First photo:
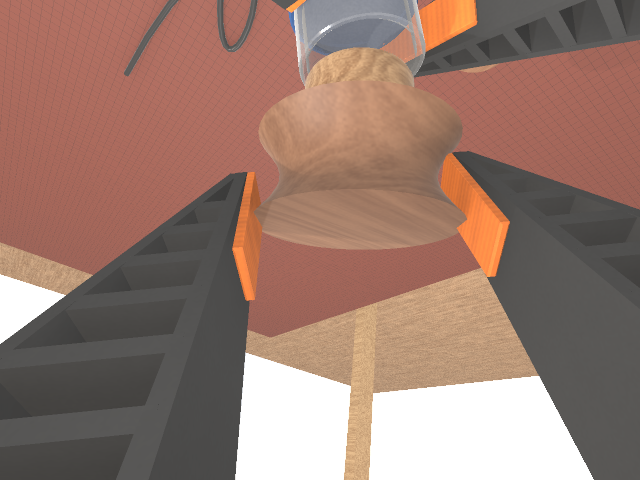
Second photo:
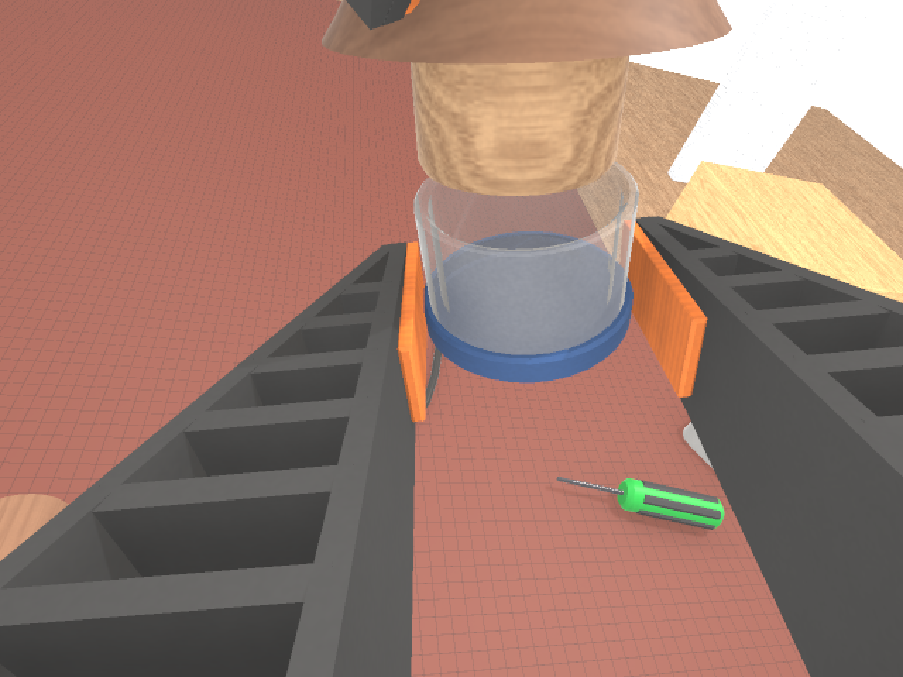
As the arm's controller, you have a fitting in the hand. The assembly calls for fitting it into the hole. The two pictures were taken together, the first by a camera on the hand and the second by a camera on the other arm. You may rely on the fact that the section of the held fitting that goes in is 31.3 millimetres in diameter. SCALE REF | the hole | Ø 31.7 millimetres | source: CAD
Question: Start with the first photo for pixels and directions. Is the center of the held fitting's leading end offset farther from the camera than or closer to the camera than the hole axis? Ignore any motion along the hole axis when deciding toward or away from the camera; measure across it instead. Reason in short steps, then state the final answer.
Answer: The first photo: leading end at [359, 84], hole at [361, 66]
The second photo: leading end at [515, 161], hole at [523, 190]
Let g be the gap along the axis, d the offset away from the first photo's camera, and s the offset to the right in the first photo
s ≈ -1.5 mm
In the first photo it looks 4.4 mm out along the axis: 0.78 g + 0.63 d = 4.4
In the second photo it looks -1.2 mm across the axis (right is positive): -0.88 d - 0.47 s = -1.2
Solving: g = 3.9 mm, d = 2.2 mm
Final answer: farther
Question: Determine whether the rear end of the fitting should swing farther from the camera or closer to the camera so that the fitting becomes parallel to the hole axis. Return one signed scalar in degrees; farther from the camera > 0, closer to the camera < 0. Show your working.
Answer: Leading end at [359, 84]
30 mm back along its center line: [357, 180]
If it were straight, that would be at [372, 177]
The difference has a component of 0.7 px farther from the camera
At about 1.52 px/mm, that's 0.7 / 1.52 = 0.5 mm
Its rear end leans asin(0.5 / 30) = 1° that way, so its leading end points closer to the camera
Final answer: -1
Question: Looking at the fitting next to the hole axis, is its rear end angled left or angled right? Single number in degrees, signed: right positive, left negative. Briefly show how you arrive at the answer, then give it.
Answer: Leading end at [359, 84]
30 mm back along its center line: [357, 180]
If it were straight, that would be at [372, 177]
The difference has a component of 15.7 px left
At about 3.71 px/mm, that's 15.7 / 3.71 = 4.2 mm
Its rear end leans asin(4.2 / 30) = 8° that way, so its leading end points right
Final answer: -8
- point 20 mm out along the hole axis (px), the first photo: [370, 127]
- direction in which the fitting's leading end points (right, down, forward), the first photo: [0.04, -0.97, 0.24]
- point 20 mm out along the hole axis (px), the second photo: [520, 59]
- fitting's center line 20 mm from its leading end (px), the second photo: [518, 18]
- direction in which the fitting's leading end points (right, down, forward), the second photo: [0.04, 0.81, 0.59]
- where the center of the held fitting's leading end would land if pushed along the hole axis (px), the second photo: [515, 183]
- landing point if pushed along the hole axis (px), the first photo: [357, 72]
